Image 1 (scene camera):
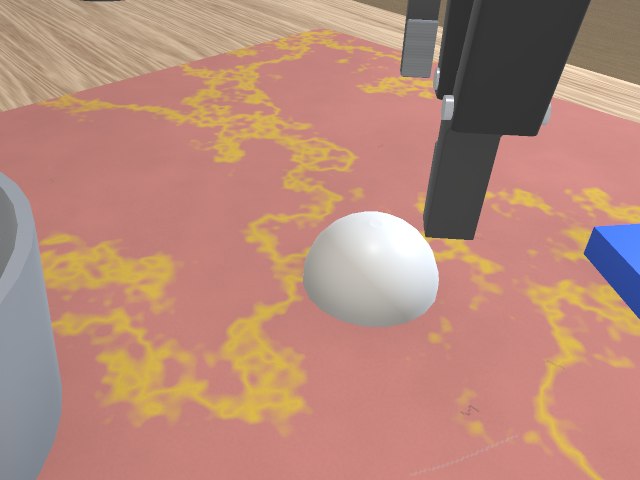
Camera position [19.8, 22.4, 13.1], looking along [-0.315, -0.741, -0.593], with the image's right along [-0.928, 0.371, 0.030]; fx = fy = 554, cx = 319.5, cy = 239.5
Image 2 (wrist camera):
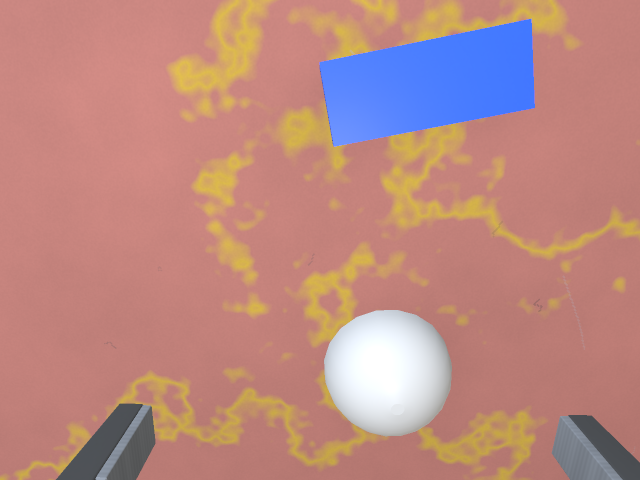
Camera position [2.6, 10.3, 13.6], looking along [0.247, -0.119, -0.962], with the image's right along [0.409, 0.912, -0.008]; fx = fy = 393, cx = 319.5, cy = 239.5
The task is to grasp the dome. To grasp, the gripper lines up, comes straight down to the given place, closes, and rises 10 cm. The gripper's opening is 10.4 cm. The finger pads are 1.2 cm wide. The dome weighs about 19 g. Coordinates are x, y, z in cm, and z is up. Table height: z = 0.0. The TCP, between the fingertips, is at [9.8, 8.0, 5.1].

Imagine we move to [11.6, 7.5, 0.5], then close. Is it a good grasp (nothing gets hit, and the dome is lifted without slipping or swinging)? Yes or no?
Yes
